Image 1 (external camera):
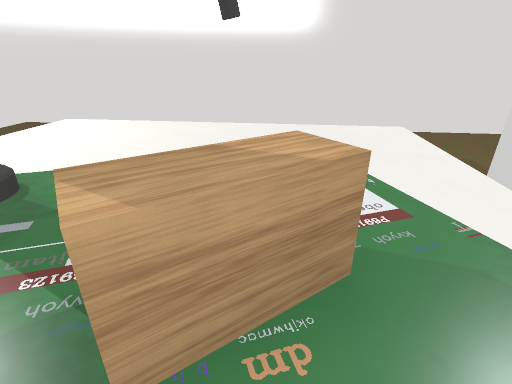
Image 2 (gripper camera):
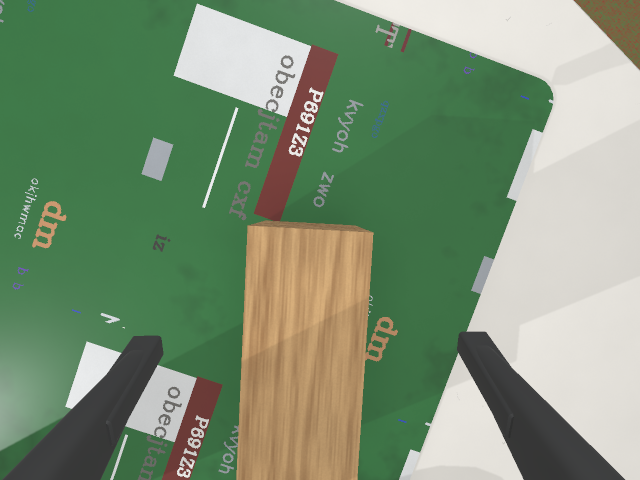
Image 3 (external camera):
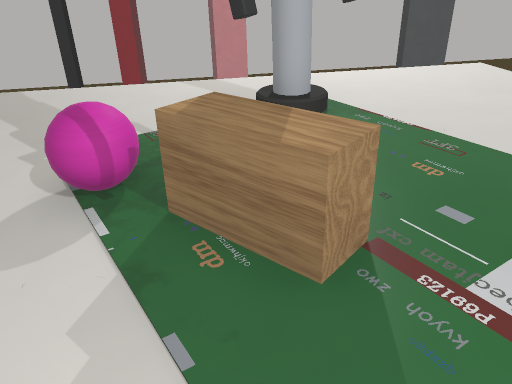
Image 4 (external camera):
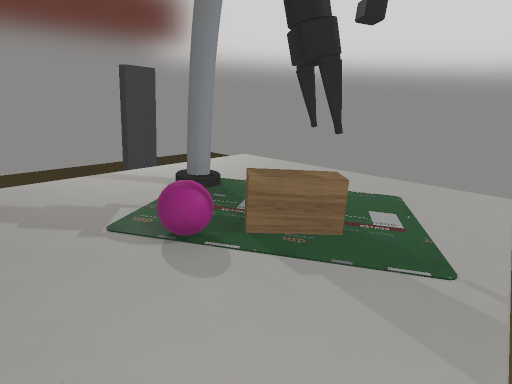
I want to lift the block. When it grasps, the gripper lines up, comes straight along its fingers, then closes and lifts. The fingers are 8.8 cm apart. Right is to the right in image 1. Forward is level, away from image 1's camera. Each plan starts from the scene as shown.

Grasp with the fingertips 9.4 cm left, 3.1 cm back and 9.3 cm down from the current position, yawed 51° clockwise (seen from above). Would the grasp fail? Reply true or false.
true

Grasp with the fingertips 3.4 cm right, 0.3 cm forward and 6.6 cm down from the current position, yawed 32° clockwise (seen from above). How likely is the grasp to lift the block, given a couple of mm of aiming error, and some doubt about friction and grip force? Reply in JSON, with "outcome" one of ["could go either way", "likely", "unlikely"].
{"outcome": "unlikely"}

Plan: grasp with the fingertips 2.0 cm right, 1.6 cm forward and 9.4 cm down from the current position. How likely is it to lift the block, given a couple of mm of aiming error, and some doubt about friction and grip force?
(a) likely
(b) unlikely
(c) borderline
a

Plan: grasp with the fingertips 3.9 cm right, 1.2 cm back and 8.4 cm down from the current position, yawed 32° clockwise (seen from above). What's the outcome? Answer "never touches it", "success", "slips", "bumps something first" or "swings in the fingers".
slips

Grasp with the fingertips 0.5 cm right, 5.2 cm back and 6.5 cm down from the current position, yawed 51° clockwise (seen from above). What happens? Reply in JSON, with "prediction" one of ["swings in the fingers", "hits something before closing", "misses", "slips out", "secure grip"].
{"prediction": "hits something before closing"}

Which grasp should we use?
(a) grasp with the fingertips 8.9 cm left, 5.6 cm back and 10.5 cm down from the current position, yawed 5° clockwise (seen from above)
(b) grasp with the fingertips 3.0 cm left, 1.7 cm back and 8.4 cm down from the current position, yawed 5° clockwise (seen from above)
(b)

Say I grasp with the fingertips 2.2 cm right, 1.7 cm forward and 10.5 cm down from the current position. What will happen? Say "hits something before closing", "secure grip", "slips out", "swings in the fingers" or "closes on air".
secure grip

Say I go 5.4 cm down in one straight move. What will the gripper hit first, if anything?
Nothing

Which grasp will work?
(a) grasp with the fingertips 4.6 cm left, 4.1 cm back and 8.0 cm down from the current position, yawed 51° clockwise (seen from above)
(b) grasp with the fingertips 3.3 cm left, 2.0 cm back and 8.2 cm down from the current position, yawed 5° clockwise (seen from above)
(b)

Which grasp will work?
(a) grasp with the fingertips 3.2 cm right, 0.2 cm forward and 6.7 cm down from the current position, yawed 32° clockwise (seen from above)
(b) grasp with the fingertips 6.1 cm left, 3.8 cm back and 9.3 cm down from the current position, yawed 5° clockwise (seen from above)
(b)

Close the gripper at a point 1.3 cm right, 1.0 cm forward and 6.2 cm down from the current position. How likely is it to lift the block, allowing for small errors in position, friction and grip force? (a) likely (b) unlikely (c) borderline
c
